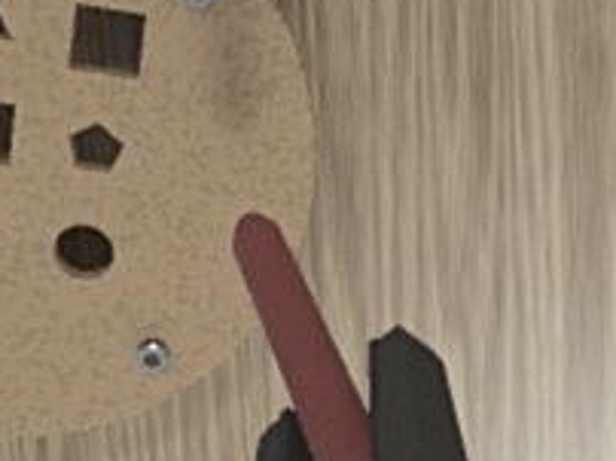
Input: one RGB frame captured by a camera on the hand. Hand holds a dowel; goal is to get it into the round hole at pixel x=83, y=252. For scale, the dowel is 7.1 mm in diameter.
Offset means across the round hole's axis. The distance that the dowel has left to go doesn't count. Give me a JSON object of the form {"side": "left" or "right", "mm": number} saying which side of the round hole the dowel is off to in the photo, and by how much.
{"side": "right", "mm": 22}

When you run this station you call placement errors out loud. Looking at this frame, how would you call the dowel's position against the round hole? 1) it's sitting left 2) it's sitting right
2

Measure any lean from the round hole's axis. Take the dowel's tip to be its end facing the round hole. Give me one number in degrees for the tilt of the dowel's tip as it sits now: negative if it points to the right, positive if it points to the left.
+17°

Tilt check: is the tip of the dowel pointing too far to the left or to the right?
left

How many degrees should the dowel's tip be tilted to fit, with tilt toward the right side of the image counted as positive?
17°

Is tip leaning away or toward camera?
away

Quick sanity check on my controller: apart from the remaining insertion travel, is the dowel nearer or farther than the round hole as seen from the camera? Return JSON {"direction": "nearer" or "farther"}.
{"direction": "nearer"}
